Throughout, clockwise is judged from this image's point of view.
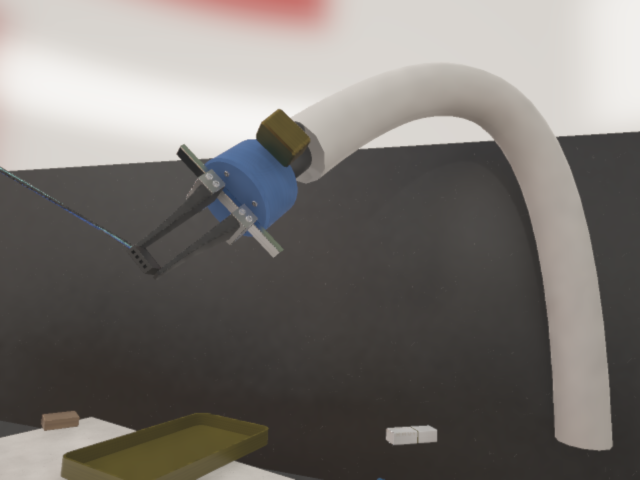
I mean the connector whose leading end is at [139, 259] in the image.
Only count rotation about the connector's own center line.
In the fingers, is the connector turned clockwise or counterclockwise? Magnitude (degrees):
5 degrees clockwise
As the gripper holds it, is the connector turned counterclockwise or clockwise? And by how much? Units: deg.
5 degrees clockwise
